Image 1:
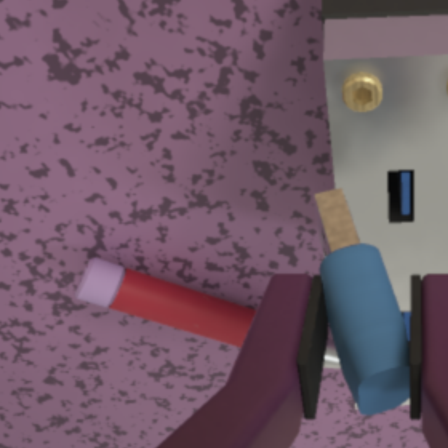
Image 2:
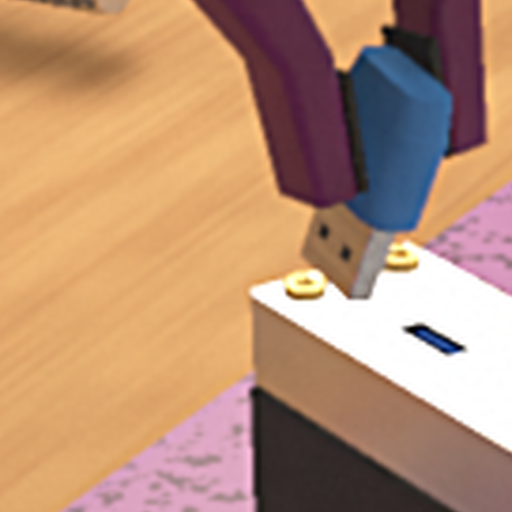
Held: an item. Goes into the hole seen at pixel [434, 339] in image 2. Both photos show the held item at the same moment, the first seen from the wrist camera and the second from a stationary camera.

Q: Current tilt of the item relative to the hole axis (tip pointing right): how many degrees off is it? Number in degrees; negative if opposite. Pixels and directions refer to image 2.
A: -18.6

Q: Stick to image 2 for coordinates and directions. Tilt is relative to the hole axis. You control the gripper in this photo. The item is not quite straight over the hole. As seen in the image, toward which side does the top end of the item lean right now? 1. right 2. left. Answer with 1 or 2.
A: 1

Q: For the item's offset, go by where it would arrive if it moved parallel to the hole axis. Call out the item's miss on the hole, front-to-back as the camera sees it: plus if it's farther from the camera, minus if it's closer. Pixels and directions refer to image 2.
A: -2.1 mm

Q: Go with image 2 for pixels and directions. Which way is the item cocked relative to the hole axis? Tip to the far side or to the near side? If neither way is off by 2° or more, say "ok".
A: far side
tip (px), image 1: [330, 212]
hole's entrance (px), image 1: [401, 197]
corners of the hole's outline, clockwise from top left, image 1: [386, 170], [414, 169], [414, 221], [388, 223]
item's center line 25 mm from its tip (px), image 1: [375, 357]
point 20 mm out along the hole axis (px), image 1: [411, 282]
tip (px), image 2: [335, 279]
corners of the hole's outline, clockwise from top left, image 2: [393, 328], [421, 319], [476, 350], [447, 359]
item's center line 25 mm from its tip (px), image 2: [394, 109]
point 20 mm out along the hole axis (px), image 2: [434, 197]
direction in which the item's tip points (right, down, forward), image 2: [-0.31, 0.76, 0.58]
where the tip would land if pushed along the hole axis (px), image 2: [336, 346]
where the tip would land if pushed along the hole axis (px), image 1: [330, 174]

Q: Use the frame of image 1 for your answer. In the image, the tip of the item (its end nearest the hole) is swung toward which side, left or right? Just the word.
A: left
